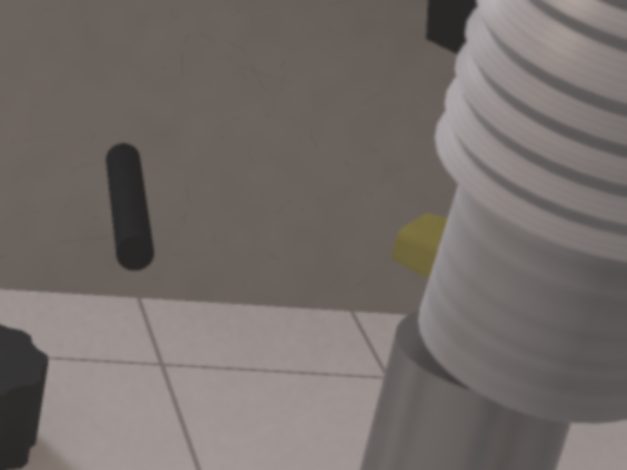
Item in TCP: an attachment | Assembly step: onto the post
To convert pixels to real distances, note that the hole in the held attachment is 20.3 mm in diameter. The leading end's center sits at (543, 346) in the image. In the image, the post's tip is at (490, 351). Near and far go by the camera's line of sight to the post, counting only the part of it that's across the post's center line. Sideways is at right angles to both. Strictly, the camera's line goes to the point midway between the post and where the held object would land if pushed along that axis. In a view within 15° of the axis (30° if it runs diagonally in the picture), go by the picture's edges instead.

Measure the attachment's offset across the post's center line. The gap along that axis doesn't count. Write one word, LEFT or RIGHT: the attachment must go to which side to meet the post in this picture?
LEFT
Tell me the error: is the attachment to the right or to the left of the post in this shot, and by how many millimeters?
To the right, 5 millimeters
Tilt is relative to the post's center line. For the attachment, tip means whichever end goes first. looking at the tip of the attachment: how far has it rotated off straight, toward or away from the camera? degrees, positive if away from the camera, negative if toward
+7°
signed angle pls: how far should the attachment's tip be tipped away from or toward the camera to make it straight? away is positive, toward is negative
-7°
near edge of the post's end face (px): (477, 391)
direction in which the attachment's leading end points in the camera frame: [-0.10, 0.78, 0.62]
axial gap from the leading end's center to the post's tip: 0.2 cm
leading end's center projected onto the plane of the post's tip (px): (538, 362)
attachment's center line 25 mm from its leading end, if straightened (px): (616, 108)
